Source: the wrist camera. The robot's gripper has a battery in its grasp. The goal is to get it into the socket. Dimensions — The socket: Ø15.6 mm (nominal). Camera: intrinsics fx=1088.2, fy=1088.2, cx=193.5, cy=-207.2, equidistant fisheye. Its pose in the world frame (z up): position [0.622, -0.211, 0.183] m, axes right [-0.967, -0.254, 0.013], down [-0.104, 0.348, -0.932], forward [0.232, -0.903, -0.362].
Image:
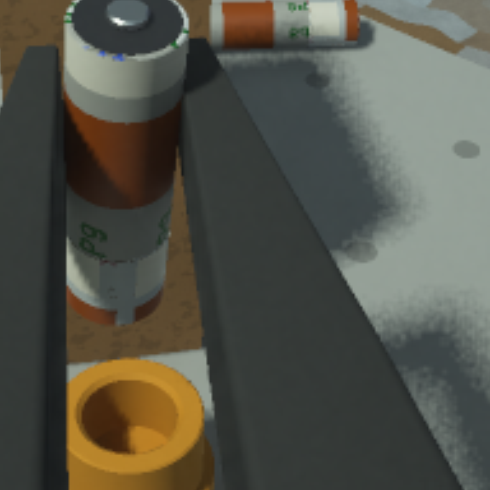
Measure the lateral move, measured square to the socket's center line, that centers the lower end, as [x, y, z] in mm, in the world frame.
[-1.4, -0.5, 0.0]
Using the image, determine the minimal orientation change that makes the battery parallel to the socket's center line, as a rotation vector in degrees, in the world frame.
[3, 5, 0]
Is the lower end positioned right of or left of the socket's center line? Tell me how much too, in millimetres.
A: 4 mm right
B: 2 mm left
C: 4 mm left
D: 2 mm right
B
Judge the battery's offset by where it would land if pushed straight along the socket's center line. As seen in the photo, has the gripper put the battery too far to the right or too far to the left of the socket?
It has put it too far to the left.
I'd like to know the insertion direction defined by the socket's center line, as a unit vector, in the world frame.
[0.00, 0.00, -1.00]
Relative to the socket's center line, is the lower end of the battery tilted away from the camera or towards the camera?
Away
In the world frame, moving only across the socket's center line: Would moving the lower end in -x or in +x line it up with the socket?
-x
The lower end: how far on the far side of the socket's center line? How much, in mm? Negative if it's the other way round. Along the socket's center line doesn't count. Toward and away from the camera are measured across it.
0
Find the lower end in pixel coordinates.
(113, 288)
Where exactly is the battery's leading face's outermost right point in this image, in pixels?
(163, 288)
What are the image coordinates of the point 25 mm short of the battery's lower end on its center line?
(119, 170)
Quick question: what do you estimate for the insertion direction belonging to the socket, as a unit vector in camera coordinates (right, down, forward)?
[-0.01, 0.93, 0.36]
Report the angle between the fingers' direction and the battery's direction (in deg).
83
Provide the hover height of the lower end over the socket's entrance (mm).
31
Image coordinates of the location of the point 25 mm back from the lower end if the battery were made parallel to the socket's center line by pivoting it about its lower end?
(107, 159)
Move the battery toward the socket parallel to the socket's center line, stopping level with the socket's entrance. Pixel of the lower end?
(120, 412)
